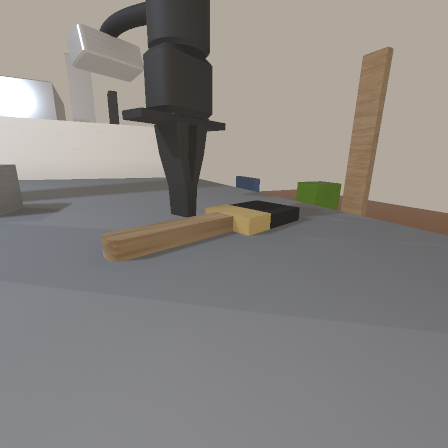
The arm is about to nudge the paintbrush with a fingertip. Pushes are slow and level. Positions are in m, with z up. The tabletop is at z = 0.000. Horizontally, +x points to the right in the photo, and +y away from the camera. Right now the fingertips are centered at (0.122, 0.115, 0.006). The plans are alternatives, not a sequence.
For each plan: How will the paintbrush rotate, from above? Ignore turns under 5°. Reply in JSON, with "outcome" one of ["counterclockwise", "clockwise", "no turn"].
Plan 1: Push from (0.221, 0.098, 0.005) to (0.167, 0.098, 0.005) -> {"outcome": "counterclockwise"}
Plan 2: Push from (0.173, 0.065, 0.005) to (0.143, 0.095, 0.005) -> {"outcome": "clockwise"}
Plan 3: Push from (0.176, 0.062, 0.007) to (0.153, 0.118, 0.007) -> {"outcome": "clockwise"}
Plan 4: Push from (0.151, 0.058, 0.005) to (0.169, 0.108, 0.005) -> {"outcome": "no turn"}
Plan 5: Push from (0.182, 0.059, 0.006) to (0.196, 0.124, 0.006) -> {"outcome": "counterclockwise"}
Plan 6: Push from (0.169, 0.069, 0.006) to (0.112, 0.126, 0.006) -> {"outcome": "clockwise"}
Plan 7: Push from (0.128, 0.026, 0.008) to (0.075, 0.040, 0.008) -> {"outcome": "clockwise"}
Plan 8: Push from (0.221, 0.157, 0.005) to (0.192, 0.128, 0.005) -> {"outcome": "no turn"}
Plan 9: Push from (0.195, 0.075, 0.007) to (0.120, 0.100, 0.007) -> {"outcome": "clockwise"}
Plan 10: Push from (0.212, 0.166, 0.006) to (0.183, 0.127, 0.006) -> {"outcome": "no turn"}
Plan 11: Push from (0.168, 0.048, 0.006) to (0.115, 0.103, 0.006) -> {"outcome": "clockwise"}
